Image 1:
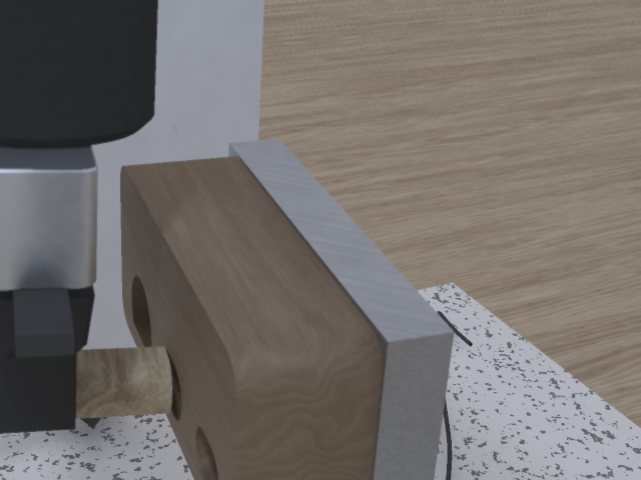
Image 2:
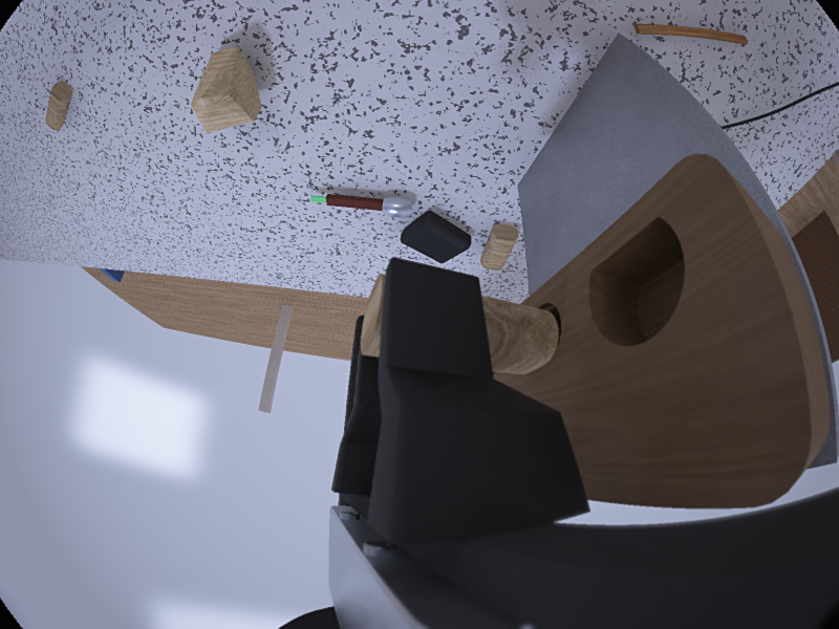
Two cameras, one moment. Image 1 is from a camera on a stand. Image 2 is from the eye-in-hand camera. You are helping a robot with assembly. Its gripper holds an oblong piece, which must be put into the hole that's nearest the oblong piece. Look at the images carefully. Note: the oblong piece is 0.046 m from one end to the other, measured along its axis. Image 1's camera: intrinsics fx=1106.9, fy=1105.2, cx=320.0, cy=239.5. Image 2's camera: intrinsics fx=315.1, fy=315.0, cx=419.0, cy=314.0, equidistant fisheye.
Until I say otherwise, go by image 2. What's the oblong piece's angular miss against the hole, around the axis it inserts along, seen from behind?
6 degrees counterclockwise
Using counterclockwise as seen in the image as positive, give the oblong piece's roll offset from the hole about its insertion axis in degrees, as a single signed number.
6
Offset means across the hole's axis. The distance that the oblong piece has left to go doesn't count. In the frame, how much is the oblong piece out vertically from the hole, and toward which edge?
1.9 mm, toward the bottom edge
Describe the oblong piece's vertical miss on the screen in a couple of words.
Too far down
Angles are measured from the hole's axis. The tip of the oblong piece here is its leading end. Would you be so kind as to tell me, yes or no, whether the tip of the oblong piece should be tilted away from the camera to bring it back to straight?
No
